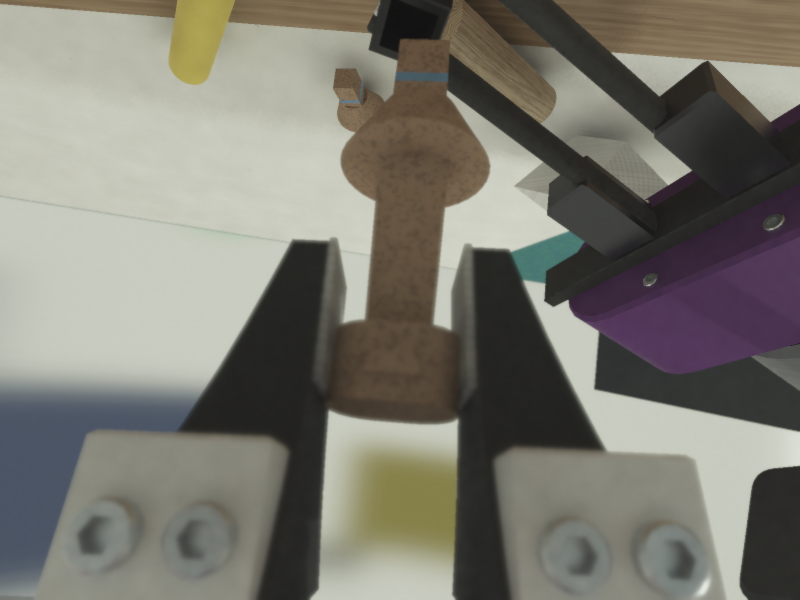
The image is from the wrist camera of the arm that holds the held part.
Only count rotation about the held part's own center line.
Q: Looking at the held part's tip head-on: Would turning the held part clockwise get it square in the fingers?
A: no
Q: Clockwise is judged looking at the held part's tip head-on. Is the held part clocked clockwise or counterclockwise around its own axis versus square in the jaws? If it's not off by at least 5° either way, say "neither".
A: neither
